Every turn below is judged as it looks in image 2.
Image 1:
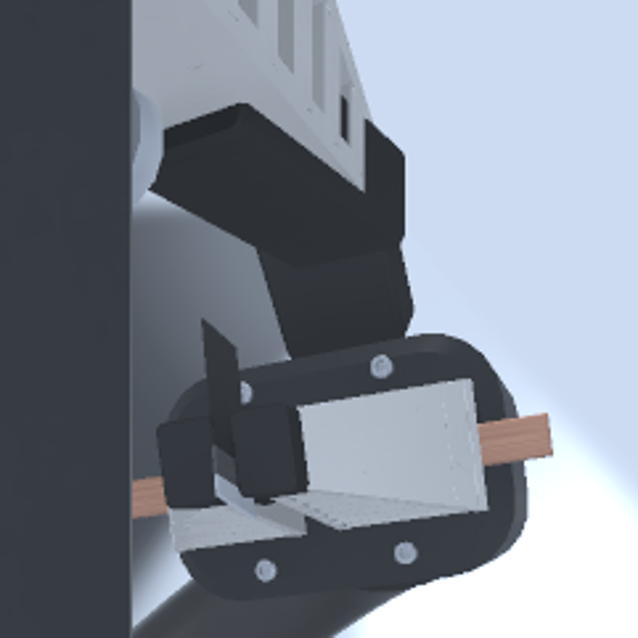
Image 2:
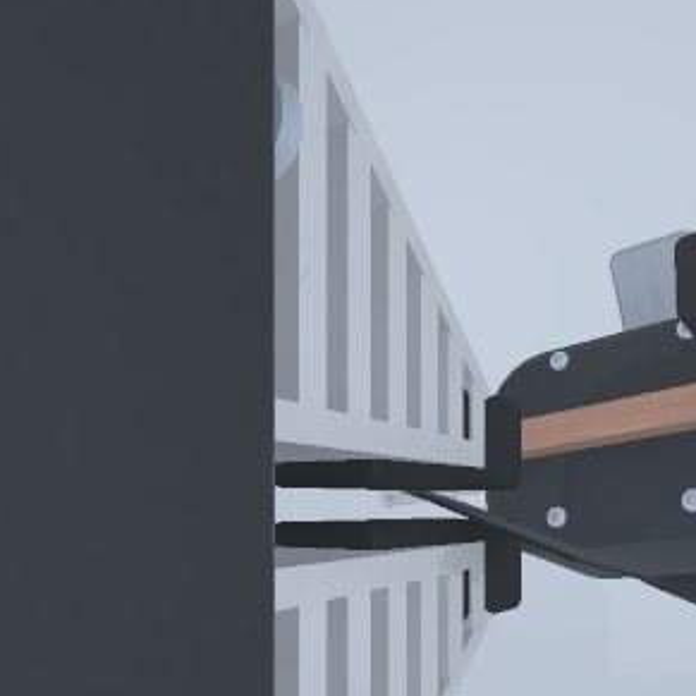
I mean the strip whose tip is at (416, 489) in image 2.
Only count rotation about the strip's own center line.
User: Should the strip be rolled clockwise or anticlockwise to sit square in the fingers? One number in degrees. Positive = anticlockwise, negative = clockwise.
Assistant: +13.9
